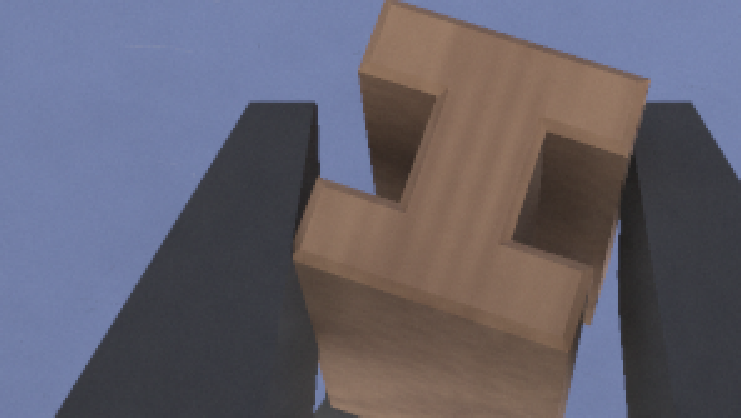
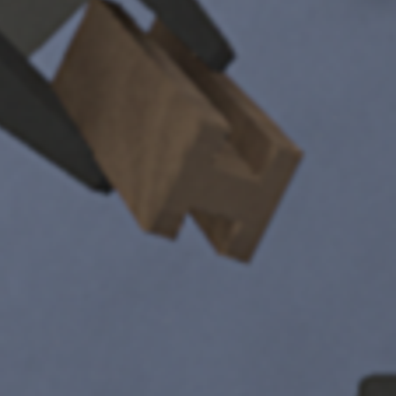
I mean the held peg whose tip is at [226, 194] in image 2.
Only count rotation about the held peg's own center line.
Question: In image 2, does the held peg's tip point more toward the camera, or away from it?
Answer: Toward
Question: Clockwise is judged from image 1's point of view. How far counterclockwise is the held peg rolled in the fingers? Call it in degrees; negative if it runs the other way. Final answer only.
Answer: -18
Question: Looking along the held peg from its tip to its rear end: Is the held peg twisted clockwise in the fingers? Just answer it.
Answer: No
